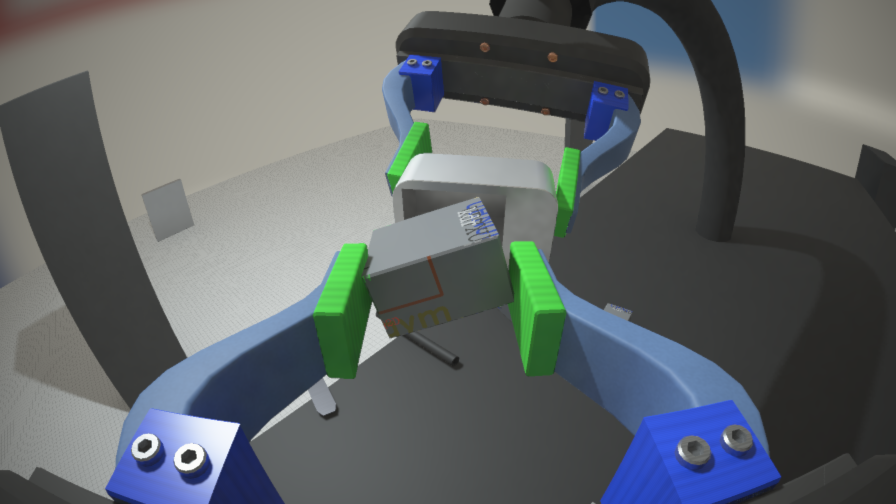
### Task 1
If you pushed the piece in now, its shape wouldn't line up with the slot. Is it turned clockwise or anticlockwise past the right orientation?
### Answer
It's turned anticlockwise past it.

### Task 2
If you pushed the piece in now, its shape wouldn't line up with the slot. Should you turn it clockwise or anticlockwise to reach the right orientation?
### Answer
Turn it clockwise.

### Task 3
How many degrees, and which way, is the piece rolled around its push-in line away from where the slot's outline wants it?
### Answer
17° counterclockwise.

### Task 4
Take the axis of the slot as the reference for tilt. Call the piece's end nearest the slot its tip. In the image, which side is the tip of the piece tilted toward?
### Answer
Left

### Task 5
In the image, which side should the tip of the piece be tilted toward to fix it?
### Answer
Right

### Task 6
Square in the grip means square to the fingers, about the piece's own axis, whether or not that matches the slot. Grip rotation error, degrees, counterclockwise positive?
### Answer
+17°

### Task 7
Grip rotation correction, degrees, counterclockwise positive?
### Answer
-17°

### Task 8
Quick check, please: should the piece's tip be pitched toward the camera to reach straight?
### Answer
Yes

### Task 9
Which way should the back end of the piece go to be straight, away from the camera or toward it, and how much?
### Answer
Away from the camera, 16 degrees.

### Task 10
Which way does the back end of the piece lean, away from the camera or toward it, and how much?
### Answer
Toward the camera, 16 degrees.

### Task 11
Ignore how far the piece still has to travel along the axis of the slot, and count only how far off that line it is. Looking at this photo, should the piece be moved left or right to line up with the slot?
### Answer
It should be moved right.

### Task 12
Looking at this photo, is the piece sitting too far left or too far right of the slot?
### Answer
It's sitting too far left.

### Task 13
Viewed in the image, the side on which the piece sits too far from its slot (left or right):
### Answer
Left
